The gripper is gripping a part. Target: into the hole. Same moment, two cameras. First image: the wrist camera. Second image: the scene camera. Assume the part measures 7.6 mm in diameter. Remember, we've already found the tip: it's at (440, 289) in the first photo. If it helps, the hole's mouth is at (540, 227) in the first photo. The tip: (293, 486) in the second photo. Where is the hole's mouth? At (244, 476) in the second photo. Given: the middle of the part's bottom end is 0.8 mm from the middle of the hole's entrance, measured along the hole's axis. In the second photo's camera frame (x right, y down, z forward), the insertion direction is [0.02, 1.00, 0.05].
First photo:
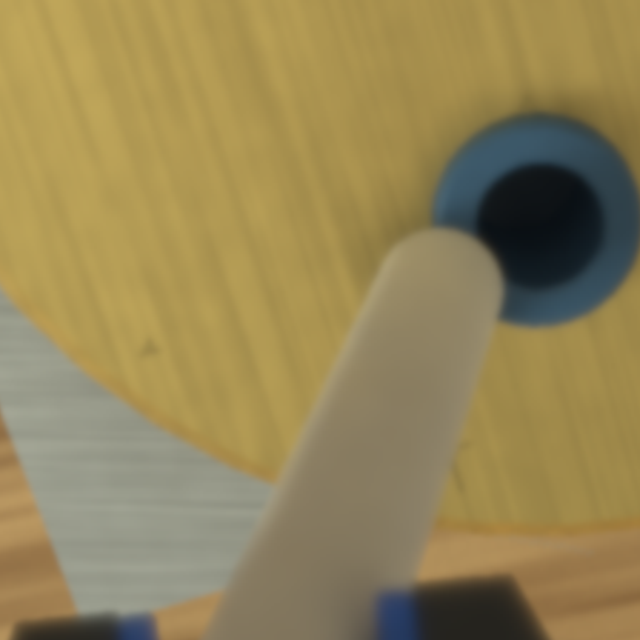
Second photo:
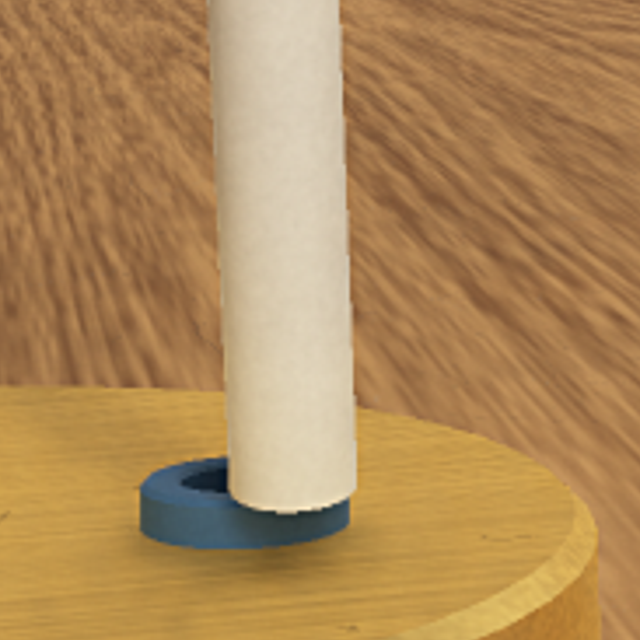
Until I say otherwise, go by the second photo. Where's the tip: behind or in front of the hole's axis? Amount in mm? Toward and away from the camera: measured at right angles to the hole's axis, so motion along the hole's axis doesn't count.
In front, 6.4 mm
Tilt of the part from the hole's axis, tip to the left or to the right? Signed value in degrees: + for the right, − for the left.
1
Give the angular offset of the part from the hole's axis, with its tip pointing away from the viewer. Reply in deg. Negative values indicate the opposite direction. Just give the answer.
9
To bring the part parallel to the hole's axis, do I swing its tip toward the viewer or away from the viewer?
Toward
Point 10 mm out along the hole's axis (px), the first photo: (556, 269)
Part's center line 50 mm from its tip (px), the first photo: (323, 585)
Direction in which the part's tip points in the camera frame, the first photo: [0.12, -0.39, 0.91]
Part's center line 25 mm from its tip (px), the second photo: (276, 82)
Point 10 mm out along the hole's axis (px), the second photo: (239, 315)
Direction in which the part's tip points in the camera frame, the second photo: [0.03, 0.98, 0.21]
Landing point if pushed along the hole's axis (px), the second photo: (294, 499)
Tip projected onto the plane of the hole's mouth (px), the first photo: (439, 286)
